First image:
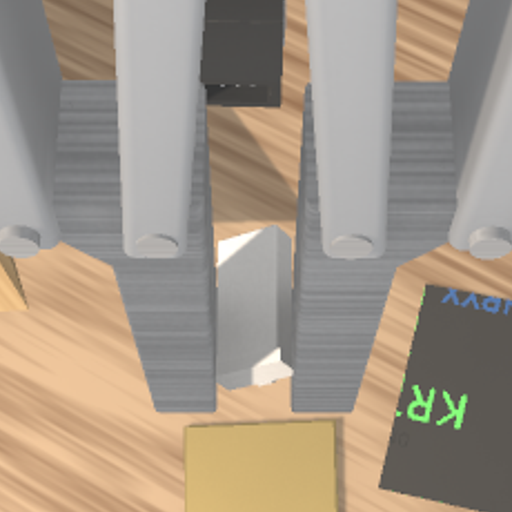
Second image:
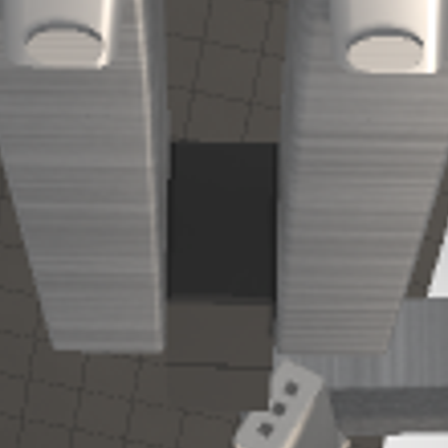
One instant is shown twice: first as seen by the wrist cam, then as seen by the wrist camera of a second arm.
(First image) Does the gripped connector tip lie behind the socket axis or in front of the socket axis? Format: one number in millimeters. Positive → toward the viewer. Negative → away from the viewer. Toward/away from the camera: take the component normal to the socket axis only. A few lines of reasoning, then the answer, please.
The first image: tip at [254, 239], socket at [237, 93]
The second image: tip at [278, 409], socket at [220, 335]
Let g be the gap along the axis, d the offset away from the first image's camera, and s the offset to the right in the first image
s ≈ 3.6 mm
In the first image it looks 21.5 mm out along the axis: 0.88 g + 0.48 d = 21.5
In the second image it looks 6.1 mm across the axis (right is positive): -1.0 d - 0.02 s = 6.1
Solving: g = 27.8 mm, d = -6.2 mm
Final answer: 6.2
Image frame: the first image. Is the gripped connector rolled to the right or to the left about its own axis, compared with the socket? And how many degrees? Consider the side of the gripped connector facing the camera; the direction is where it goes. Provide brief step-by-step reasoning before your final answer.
Across its tip, its midline runs from [225, 247] to [284, 230]
Matched to the socket, that would run from [220, 239] to [288, 239]
So it's rolled about 31° to the left
Final answer: Left, 31°
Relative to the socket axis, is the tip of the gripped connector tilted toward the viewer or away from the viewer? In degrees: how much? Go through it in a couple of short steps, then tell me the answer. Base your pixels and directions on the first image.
If it were straight, the gripped connector would be seen about 68° from end-on
It's seen about 60° from end-on
Its back end leans 68 - 60 = 8° toward the viewer, so its tip points away from the viewer
Final answer: Away, 8°
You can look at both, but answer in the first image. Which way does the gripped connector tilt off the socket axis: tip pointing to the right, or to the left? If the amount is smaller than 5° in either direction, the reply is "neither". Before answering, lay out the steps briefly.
Tip at [254, 239]
20 mm back along its center line: [254, 358]
If it were straight, that would be at [250, 364]
The difference has a component of 3.5 px to the right
At about 6.77 px/mm, that's 3.5 / 6.77 = 0.5 mm
Its back end leans asin(0.5 / 20) = 1° that way, so its tip points to the left
Final answer: neither
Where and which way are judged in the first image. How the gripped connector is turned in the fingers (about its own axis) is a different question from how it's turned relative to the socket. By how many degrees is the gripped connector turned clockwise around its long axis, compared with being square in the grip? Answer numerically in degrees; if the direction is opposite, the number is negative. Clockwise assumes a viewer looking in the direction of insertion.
-31
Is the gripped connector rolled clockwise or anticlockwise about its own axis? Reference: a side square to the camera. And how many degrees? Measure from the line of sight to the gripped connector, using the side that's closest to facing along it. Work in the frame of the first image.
Anticlockwise, 31°
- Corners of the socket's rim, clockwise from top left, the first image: [202, 84], [271, 86], [270, 102], [204, 100]
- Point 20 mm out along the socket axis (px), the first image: [232, 207]
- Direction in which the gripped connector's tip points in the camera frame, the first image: [0.01, -0.92, 0.39]
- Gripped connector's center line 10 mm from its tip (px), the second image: [288, 440]
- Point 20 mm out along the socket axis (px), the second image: [218, 414]
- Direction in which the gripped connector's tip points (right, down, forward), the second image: [-0.13, -0.33, -0.93]
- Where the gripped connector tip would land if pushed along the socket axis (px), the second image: [288, 298]
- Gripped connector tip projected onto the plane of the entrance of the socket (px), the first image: [260, 75]
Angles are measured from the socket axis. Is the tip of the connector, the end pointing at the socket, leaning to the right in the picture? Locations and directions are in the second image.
No
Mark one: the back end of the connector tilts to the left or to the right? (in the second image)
right
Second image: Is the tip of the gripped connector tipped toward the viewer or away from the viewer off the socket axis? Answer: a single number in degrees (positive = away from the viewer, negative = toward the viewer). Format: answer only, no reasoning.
-2
